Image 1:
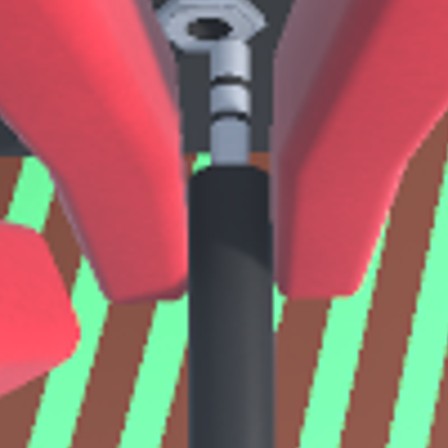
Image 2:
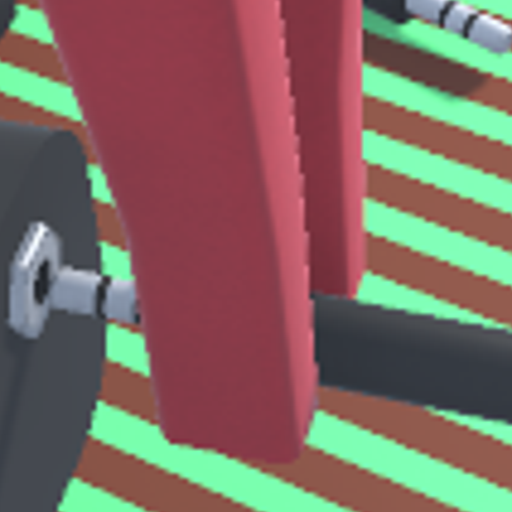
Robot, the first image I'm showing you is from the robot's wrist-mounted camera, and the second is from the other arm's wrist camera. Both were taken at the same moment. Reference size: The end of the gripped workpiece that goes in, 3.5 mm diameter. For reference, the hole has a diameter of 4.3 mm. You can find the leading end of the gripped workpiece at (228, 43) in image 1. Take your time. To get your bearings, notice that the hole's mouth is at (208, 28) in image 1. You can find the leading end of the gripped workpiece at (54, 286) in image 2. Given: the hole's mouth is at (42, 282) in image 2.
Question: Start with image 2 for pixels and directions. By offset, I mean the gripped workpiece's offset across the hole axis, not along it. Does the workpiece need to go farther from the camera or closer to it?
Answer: Closer to the camera, by 3 mm.

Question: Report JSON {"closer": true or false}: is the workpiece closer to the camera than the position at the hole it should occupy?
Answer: {"closer": false}

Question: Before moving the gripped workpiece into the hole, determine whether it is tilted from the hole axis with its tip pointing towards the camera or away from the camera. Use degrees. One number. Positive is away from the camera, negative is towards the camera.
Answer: 1

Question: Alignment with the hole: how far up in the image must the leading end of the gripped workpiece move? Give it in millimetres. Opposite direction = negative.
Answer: 0

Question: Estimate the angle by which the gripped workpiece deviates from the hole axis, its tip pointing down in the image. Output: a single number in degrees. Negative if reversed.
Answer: -1
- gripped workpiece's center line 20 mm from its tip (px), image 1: (230, 242)
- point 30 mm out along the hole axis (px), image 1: (217, 336)
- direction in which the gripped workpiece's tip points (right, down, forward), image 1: [-0.03, -0.95, 0.32]
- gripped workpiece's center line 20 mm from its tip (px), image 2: (278, 331)
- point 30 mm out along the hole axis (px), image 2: (389, 343)
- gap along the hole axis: 0 mm
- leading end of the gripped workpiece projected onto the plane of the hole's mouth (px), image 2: (52, 286)
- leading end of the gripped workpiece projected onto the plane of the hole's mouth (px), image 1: (228, 41)
